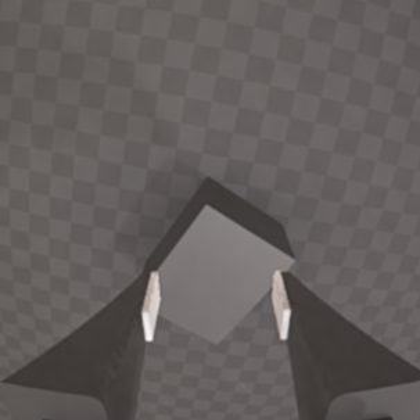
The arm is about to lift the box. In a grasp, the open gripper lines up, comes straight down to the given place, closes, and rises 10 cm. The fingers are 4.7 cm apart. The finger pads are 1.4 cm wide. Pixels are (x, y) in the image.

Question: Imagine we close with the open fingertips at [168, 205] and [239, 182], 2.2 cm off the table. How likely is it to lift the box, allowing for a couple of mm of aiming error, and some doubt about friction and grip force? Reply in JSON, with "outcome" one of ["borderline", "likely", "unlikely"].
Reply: {"outcome": "unlikely"}
